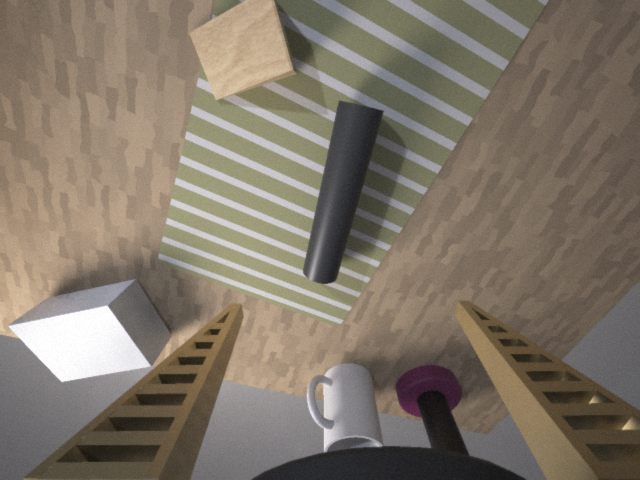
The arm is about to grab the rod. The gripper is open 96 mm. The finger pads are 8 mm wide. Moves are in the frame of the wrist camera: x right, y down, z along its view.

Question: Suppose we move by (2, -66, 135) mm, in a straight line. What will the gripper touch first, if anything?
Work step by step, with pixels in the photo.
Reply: Path of the gripper's tip: (348, 308) to (335, 202)
Height above the table: 176 mm to 26 mm
Nothing is in the way.
Answer: Nothing

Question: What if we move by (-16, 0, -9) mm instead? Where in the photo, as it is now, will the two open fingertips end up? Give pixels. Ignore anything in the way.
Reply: (199, 315) and (429, 312)

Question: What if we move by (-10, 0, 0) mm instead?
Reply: (220, 310) and (433, 307)
